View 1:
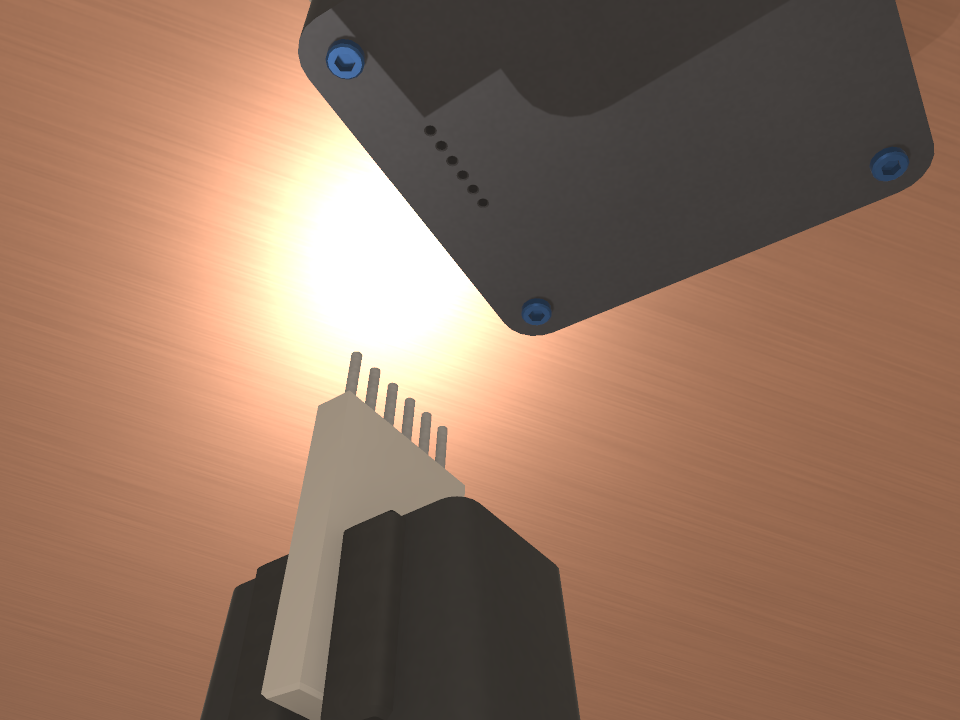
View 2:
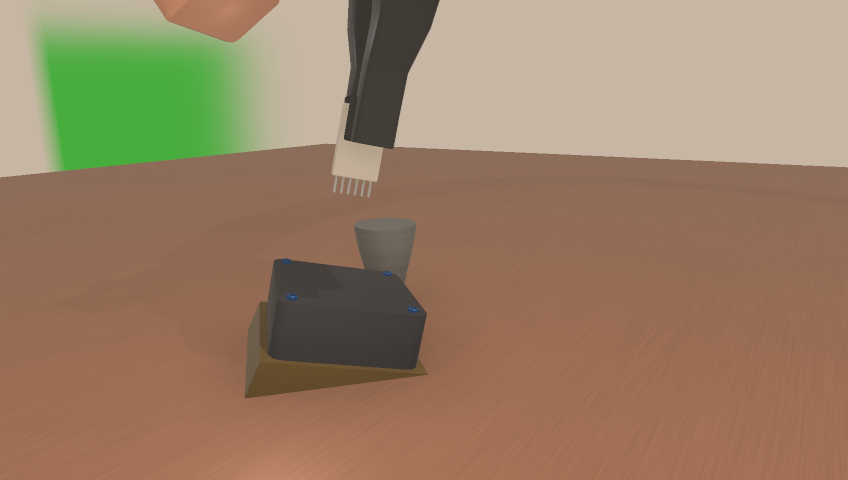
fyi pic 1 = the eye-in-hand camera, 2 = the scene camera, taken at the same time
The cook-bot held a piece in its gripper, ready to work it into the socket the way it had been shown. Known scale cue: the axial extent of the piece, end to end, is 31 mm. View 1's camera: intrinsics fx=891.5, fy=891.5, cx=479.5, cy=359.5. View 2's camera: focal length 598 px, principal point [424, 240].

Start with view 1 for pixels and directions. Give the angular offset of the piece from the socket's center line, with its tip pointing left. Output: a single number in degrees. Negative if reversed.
-1
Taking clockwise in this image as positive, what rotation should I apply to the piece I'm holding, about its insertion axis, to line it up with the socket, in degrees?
+5°
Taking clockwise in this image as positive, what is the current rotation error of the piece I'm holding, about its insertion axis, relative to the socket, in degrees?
-5°
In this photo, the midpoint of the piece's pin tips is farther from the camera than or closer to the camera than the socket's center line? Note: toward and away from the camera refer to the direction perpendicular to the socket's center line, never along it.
closer
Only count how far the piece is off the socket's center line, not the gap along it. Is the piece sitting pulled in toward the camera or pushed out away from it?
Pulled in toward the camera, 2 mm.
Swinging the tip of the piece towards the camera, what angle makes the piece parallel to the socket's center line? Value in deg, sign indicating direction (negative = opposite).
-1
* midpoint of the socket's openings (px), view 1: [457, 168]
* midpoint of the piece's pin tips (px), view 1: [401, 393]
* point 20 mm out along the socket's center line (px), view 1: [452, 270]
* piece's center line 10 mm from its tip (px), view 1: [391, 481]
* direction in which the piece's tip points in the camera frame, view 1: [0.03, -0.73, 0.68]
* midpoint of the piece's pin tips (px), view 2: [351, 194]
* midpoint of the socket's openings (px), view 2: [343, 301]
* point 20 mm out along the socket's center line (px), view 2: [352, 250]
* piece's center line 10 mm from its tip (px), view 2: [356, 167]
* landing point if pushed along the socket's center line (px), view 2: [332, 301]
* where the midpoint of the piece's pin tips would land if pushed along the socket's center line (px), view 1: [424, 149]
